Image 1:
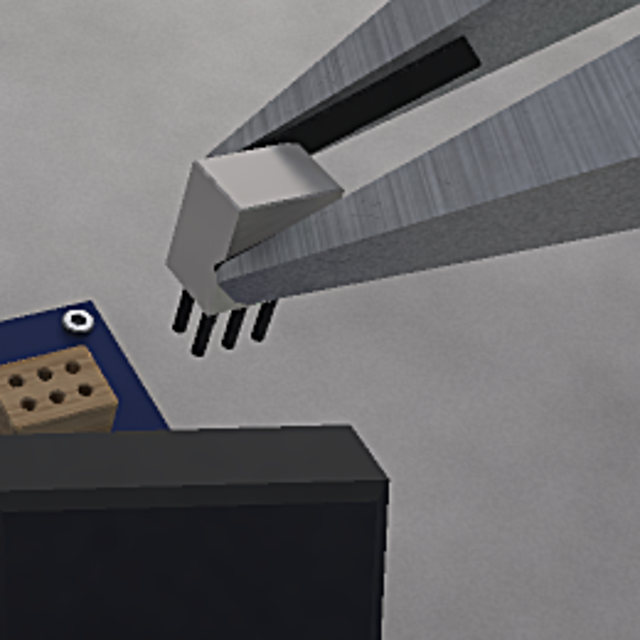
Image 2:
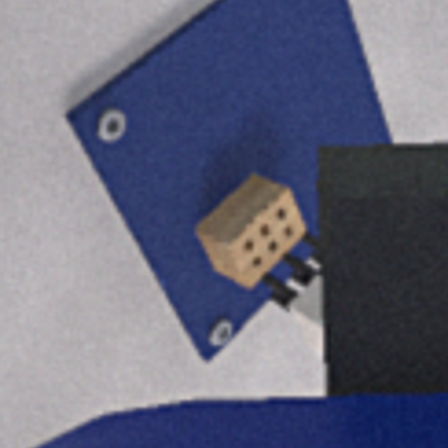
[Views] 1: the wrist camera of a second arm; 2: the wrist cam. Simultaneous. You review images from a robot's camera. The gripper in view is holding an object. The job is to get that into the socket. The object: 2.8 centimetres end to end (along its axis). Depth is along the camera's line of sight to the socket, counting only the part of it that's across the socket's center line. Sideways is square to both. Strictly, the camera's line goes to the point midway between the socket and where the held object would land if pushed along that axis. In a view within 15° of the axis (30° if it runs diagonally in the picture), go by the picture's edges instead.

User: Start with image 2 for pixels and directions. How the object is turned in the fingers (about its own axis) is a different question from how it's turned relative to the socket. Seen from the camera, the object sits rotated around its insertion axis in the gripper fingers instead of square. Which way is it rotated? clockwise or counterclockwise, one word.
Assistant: counterclockwise
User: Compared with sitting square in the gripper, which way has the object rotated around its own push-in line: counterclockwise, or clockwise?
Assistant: It has rotated counterclockwise, by 25 degrees.
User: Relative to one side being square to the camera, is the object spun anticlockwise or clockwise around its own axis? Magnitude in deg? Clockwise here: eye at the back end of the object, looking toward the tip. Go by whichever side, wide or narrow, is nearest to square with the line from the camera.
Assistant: 22° clockwise
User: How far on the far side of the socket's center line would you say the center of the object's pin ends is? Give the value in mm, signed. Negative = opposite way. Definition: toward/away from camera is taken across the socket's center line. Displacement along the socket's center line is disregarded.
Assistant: -23.5
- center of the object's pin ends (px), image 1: [218, 332]
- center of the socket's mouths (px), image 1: [51, 385]
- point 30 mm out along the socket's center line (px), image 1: [76, 252]
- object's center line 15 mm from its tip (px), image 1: [244, 251]
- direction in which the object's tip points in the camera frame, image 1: [-0.11, 0.72, 0.69]
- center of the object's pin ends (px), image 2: [289, 266]
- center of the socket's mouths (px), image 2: [270, 238]
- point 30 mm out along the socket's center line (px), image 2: [376, 288]
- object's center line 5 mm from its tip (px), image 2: [309, 278]
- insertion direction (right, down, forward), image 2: [-0.71, -0.21, 0.67]
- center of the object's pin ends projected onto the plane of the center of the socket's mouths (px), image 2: [190, 217]
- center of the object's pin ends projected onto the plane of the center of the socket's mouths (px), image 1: [180, 451]
